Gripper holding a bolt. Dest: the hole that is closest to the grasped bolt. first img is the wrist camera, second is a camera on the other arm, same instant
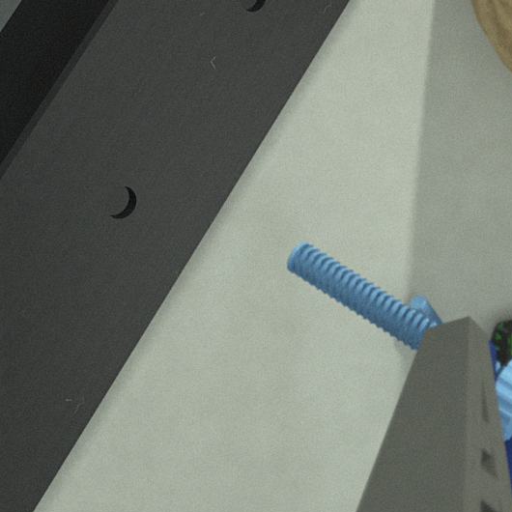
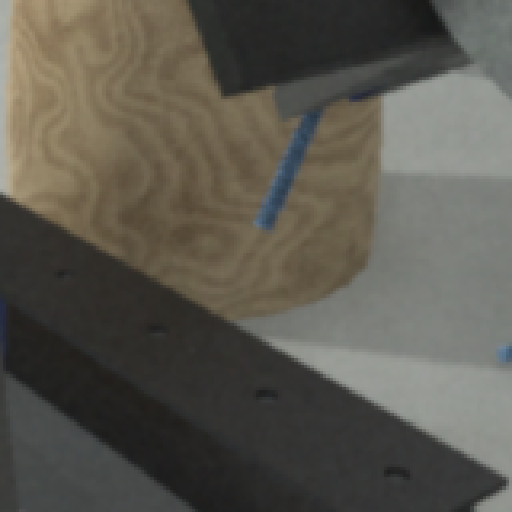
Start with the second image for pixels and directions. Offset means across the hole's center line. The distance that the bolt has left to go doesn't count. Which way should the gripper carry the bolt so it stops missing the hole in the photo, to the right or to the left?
It should carry it to the right.

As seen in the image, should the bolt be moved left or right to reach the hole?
Right

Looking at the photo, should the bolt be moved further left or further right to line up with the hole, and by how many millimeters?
Further right, 1.9 mm

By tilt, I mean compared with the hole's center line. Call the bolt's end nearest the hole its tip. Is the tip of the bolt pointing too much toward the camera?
Yes

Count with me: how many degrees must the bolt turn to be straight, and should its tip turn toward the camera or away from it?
16 degrees, away from the camera.

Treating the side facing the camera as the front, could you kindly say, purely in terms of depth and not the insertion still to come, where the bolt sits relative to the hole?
Behind it

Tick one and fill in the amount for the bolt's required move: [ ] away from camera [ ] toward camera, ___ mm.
Toward camera, 2.7 mm

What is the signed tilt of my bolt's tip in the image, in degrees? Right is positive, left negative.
-21°
